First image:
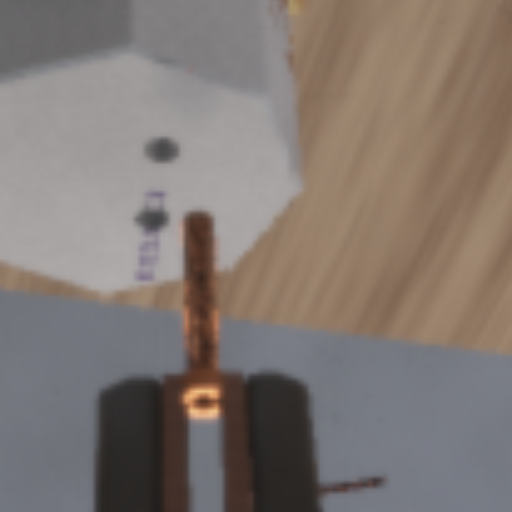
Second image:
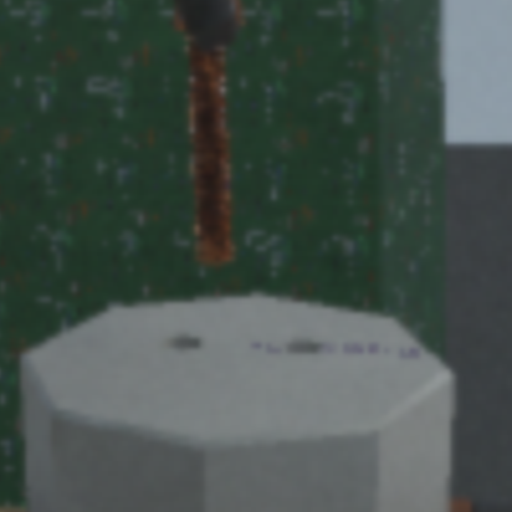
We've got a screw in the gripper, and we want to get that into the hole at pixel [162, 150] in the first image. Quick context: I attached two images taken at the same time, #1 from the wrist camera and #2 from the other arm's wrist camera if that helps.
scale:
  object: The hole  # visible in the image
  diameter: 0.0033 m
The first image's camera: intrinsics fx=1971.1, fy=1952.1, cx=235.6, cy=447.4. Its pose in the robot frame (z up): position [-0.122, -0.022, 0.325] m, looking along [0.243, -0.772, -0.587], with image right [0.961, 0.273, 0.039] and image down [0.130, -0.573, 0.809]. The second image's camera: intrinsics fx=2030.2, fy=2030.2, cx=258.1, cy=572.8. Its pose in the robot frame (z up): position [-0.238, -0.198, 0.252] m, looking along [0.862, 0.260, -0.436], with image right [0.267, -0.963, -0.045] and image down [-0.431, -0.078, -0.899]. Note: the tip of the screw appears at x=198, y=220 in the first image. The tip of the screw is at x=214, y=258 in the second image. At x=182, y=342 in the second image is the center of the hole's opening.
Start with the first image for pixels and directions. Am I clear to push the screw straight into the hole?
Not yet. Shift the screw 3.1 mm left and 2.7 mm toward the camera. Then push it straight in.
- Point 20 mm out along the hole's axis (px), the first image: x=166, y=323
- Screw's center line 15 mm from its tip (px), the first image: x=202, y=348
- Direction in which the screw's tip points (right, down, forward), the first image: [-0.03, -0.82, 0.58]
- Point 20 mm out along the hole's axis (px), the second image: x=178, y=98
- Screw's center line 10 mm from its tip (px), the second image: x=209, y=137
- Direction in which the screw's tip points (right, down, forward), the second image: [0.03, 0.90, 0.44]
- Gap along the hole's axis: 6.2 mm
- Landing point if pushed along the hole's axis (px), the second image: x=215, y=330
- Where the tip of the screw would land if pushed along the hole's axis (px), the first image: x=196, y=169
